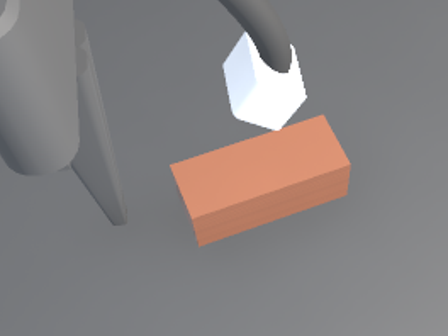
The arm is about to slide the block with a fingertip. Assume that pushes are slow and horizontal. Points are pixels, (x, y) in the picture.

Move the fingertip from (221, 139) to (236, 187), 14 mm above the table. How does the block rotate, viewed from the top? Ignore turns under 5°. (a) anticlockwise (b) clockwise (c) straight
a
